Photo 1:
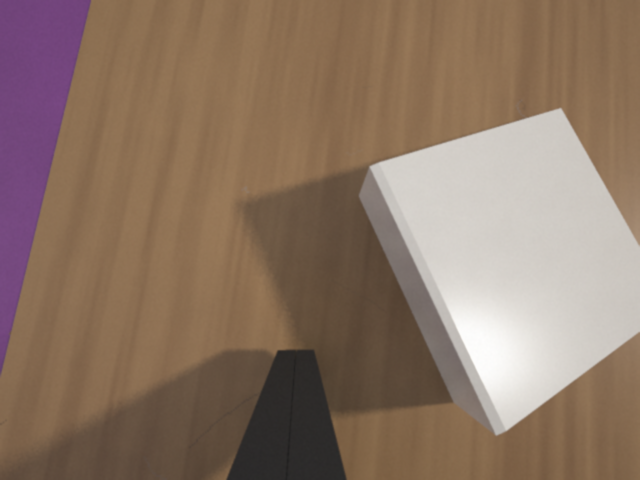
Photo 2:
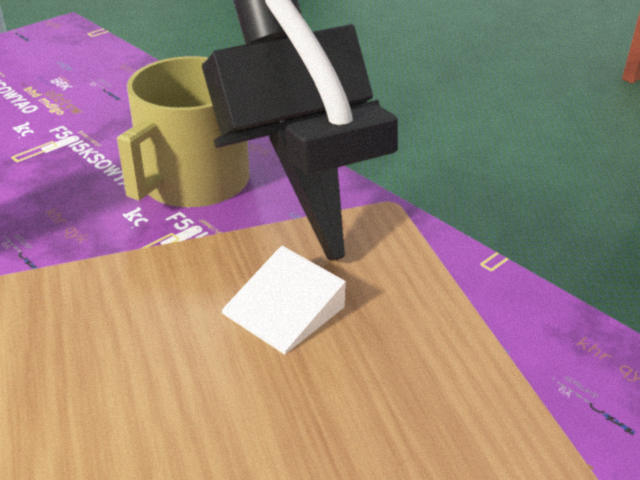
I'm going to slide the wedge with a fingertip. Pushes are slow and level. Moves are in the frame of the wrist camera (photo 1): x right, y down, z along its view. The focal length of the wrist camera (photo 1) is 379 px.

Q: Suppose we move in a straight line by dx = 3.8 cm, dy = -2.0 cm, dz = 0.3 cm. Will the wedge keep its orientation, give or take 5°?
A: Yes.

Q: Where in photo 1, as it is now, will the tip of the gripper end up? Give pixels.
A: [458, 279]

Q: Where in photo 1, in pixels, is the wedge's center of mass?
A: [495, 257]

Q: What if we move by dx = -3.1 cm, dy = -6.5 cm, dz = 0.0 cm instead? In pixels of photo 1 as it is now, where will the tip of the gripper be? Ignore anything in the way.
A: [161, 81]

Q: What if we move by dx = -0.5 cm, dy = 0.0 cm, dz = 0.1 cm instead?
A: [277, 366]

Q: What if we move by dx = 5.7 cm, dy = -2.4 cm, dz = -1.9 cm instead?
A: [610, 267]

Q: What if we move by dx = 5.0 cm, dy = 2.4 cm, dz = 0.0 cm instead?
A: [515, 474]
